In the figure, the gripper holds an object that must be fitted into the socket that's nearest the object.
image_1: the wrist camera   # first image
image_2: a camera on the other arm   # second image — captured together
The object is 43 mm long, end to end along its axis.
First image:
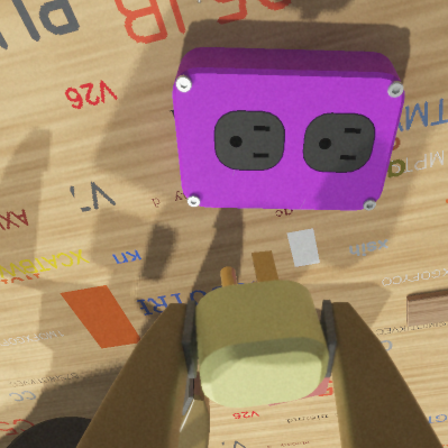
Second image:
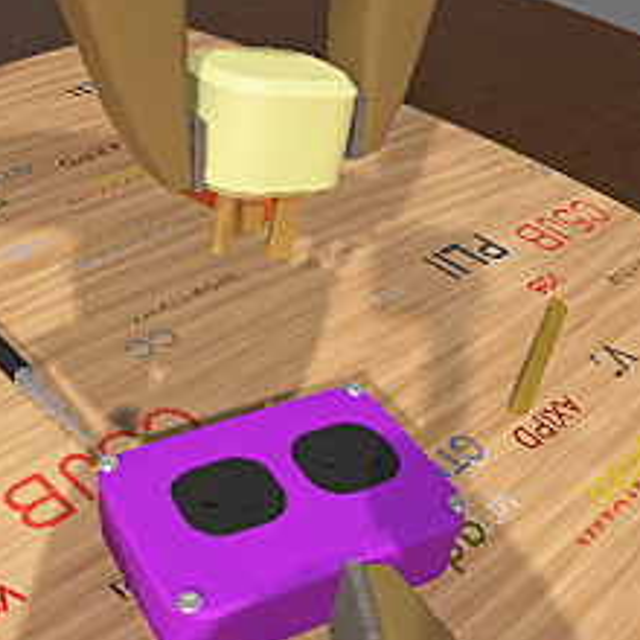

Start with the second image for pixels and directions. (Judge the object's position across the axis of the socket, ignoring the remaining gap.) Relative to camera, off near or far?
Near

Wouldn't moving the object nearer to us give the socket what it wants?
No

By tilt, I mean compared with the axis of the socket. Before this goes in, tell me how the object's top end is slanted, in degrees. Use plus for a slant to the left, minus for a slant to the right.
-7°

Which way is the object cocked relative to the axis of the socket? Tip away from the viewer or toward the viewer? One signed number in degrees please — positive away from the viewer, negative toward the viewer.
-4

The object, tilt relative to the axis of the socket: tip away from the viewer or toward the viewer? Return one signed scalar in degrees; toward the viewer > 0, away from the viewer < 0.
4

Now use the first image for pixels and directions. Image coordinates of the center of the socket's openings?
[249, 141]

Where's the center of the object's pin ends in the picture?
[245, 269]

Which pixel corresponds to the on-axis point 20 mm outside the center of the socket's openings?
[248, 166]

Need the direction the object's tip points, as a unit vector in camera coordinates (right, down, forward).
[-0.14, -0.71, 0.69]

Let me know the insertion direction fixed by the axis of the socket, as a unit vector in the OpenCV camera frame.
[0.00, -0.71, 0.70]

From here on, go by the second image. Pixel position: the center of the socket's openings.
[228, 494]

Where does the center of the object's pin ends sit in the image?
[241, 248]

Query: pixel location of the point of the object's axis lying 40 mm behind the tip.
[270, 77]

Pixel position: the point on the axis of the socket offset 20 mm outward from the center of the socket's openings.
[231, 441]

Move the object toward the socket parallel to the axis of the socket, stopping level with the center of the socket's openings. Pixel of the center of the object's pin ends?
[231, 498]

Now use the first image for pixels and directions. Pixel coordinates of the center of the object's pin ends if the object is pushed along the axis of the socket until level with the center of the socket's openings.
[249, 145]
